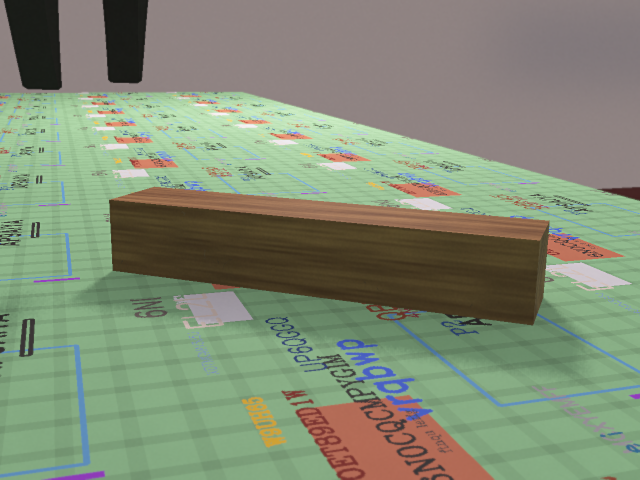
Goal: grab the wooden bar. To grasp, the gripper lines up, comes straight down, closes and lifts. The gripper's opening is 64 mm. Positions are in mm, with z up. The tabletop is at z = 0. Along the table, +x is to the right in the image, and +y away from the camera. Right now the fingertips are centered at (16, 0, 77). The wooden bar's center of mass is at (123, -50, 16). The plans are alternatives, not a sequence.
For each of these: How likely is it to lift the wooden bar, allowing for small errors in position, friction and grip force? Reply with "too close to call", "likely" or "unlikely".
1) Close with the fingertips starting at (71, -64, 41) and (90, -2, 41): unlikely
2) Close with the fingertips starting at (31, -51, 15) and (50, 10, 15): likely
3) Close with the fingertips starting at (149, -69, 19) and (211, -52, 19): unlikely
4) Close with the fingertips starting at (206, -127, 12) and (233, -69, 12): unlikely
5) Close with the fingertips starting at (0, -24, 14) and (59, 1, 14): unlikely
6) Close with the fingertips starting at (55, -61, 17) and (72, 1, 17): likely
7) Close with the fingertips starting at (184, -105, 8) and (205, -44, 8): likely
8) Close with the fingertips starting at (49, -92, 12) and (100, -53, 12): unlikely
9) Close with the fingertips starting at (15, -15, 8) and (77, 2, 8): unlikely
